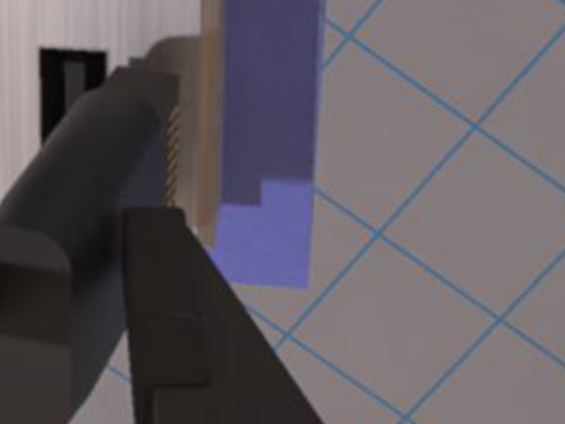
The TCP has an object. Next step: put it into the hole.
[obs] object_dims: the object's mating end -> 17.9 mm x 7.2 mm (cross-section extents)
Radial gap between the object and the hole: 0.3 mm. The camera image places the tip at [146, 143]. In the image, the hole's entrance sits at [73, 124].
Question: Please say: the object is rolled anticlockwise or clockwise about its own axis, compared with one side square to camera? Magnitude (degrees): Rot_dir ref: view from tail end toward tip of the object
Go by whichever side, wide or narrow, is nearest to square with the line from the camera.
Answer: anticlockwise, 27°

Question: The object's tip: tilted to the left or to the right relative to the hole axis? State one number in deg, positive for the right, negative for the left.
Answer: +9

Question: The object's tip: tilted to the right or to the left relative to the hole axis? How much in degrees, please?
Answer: right, 9°

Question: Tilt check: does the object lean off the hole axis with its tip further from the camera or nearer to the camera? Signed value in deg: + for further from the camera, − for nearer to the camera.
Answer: -3
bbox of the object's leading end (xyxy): [113, 64, 180, 220]
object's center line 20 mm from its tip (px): [89, 231]
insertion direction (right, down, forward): [0.15, -0.31, 0.94]
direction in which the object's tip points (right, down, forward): [0.31, -0.31, 0.90]
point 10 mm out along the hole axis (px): [58, 165]
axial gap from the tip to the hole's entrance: 2.6 mm
